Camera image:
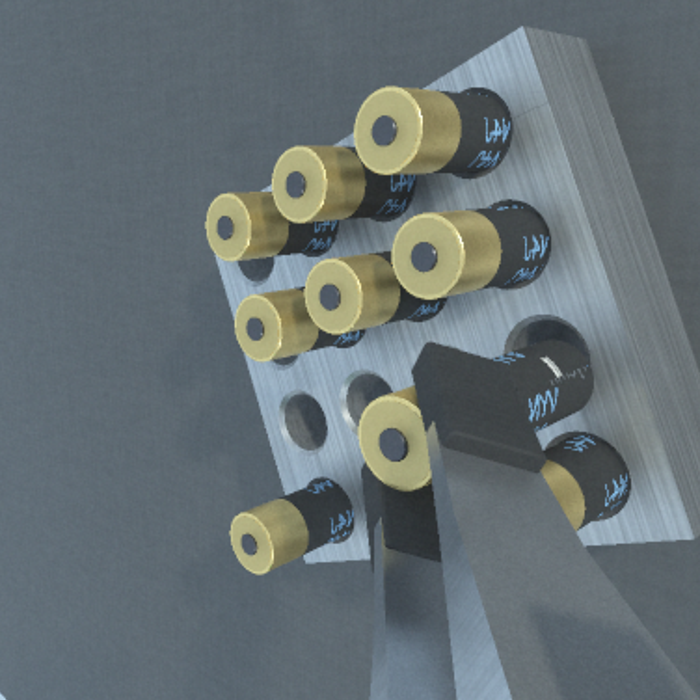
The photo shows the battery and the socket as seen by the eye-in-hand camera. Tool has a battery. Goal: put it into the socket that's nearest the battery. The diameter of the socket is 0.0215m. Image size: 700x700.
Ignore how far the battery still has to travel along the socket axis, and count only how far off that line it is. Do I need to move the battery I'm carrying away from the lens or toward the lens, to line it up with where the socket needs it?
I need to move it away from the lens.

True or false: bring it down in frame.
False
